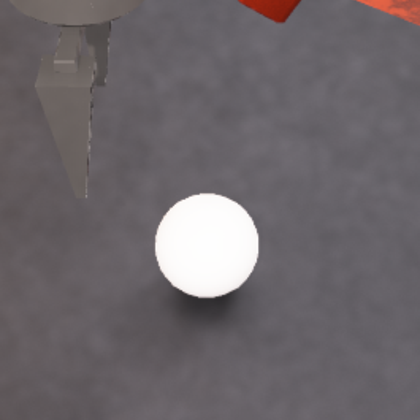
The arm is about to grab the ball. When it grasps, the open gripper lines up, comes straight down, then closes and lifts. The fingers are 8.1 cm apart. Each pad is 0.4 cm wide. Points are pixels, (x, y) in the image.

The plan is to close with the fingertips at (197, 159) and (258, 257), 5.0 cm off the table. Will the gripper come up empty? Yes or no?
Yes
